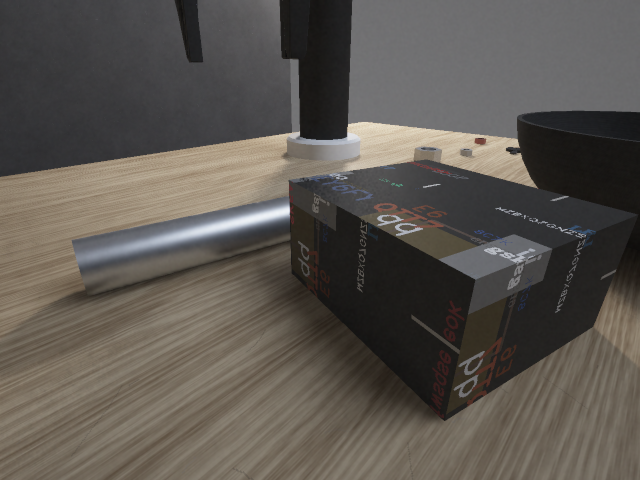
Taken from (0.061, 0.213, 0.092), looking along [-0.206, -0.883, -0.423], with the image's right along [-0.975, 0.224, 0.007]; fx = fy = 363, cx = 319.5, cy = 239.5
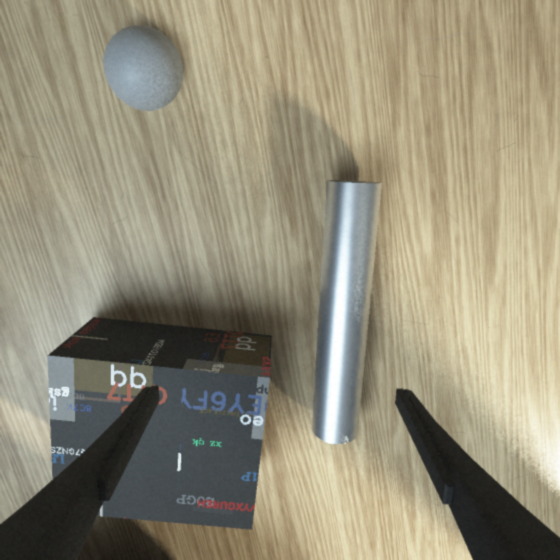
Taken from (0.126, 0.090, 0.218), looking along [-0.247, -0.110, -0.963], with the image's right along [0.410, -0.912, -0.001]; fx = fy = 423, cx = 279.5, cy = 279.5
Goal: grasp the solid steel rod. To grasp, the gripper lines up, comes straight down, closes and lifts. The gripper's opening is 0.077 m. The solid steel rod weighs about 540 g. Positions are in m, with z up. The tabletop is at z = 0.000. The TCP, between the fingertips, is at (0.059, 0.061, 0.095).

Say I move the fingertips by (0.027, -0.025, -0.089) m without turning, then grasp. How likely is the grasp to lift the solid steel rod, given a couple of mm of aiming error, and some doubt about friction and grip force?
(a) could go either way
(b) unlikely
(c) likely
c

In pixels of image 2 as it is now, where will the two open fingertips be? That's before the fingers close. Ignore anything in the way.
(269, 277) and (418, 279)

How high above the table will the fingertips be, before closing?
0.006 m

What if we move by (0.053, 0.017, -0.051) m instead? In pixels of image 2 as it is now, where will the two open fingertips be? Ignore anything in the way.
(197, 206) and (387, 209)

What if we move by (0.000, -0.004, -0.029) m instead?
(189, 357) and (384, 359)

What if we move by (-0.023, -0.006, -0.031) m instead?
(175, 404) and (361, 406)

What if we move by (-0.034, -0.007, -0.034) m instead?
(170, 421) and (351, 423)
